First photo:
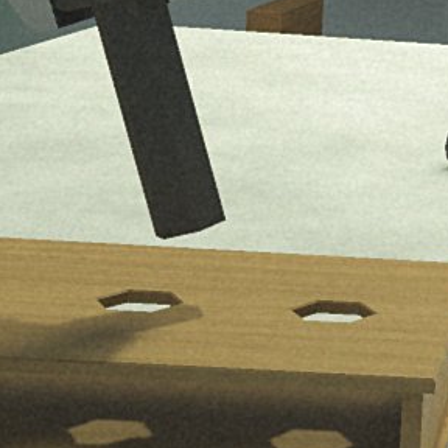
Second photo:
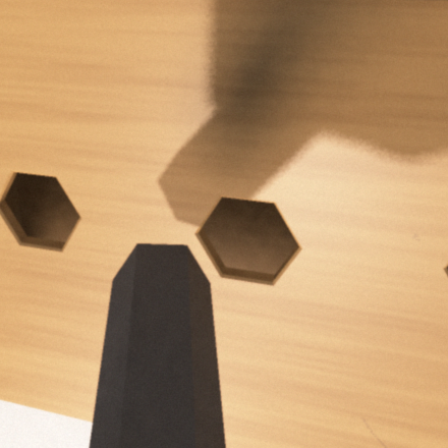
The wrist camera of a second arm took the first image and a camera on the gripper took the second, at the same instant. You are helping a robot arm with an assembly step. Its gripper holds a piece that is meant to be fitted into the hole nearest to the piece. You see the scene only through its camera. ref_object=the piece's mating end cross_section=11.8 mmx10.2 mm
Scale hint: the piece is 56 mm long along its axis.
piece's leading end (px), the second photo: [161, 281]
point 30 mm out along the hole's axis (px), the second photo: [186, 403]
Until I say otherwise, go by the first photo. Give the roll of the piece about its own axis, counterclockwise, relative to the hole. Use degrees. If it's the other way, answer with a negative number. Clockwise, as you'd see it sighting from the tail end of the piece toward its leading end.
-3
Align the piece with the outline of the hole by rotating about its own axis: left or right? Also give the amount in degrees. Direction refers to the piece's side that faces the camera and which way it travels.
right, 3°
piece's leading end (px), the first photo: [190, 228]
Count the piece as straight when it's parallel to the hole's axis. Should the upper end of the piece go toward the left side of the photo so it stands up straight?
No
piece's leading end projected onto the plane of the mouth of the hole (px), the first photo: [188, 303]
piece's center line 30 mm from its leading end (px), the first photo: [141, 48]
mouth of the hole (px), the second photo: [247, 241]
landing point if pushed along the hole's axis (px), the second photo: [189, 229]
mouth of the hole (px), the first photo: [139, 300]
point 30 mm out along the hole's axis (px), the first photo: [144, 118]
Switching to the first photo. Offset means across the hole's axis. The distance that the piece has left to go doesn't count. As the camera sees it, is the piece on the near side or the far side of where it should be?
the near side
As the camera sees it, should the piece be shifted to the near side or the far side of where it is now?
the far side
